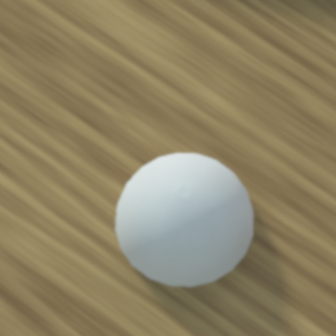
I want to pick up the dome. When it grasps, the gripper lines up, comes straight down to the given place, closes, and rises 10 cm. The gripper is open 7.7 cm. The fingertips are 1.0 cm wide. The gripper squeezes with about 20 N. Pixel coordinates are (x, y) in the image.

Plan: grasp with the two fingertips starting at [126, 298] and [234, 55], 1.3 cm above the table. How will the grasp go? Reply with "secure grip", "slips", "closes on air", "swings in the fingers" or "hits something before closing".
slips
